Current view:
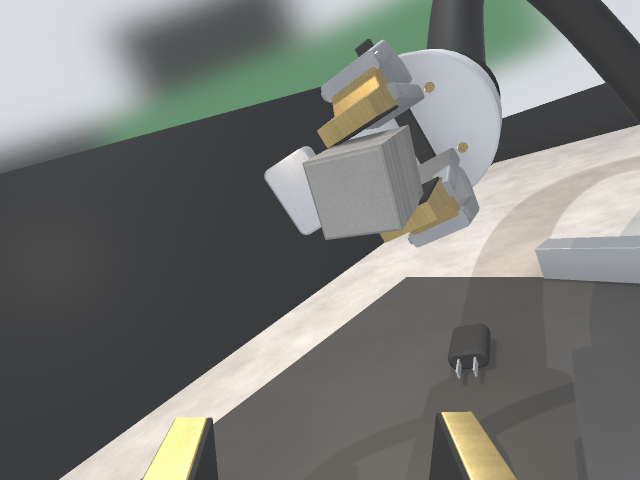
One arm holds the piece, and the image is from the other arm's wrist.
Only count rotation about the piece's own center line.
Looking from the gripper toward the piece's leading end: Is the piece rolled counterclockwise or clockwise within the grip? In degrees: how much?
Counterclockwise, 17°

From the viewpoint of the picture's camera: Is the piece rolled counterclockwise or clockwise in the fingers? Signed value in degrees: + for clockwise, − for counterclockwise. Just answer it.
17

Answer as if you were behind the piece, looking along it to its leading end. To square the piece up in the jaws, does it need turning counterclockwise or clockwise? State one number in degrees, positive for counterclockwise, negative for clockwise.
-17

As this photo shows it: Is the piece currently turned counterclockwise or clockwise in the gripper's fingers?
Clockwise
